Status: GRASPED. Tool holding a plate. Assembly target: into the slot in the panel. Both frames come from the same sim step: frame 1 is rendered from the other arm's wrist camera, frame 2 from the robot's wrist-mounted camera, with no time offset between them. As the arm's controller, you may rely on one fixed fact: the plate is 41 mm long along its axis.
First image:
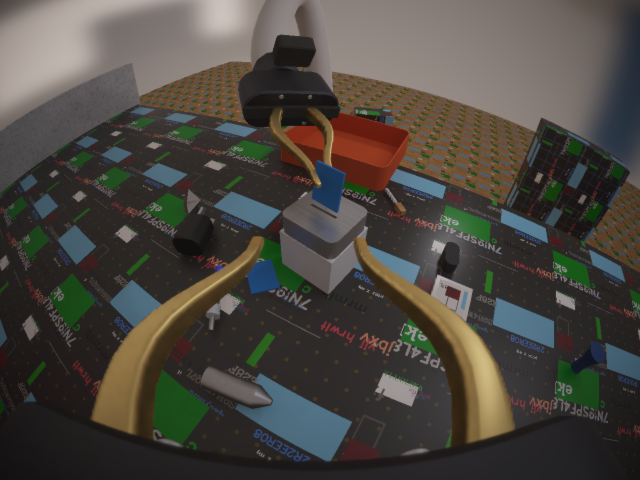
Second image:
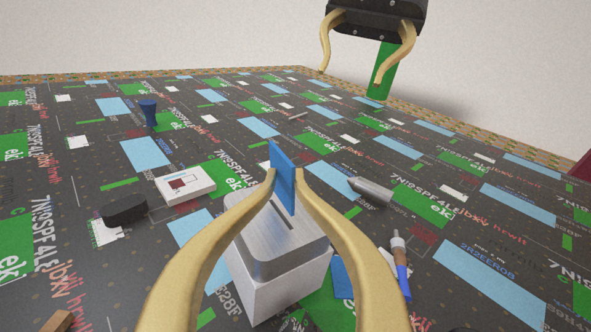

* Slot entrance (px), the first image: (323, 210)
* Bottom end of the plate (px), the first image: (324, 205)
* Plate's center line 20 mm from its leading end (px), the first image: (327, 187)
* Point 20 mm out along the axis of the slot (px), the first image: (324, 194)
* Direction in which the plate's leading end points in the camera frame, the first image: [-0.12, 0.77, 0.62]
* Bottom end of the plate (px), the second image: (282, 201)
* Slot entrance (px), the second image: (280, 213)
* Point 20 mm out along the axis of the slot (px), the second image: (283, 192)
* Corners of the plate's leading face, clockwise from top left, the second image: (271, 188), (274, 186), (294, 215), (291, 217)
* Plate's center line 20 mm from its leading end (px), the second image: (281, 179)
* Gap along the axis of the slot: 9.4 mm
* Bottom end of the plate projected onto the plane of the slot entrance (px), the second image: (280, 210)
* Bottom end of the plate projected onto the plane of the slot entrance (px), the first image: (324, 212)
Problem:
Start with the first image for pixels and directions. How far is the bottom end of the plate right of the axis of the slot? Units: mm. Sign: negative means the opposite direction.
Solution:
1.0
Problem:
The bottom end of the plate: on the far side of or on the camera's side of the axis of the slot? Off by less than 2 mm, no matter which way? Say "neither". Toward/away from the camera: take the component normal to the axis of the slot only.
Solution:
Camera's side
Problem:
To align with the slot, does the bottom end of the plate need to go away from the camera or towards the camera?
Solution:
Away
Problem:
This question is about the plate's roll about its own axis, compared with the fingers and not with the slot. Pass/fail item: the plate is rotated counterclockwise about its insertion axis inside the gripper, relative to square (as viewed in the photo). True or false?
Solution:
True
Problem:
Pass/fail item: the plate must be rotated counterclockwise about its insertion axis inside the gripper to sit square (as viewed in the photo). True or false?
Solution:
False
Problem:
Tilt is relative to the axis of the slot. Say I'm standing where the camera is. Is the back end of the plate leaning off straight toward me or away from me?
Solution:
Away
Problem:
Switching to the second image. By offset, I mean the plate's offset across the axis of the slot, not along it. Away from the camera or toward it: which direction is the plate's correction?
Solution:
Toward the camera.
